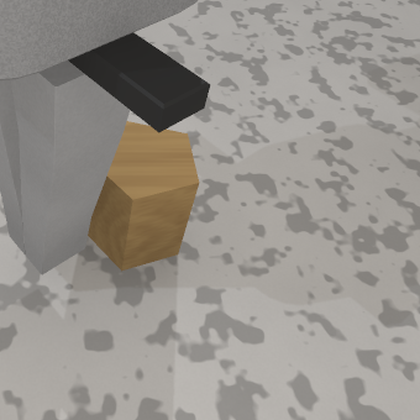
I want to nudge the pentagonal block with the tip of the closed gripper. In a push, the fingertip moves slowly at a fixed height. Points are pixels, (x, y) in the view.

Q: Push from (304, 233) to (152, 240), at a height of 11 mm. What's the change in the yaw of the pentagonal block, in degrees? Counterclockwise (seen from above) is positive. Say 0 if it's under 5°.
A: -48

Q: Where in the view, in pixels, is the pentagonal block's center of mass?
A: (139, 196)
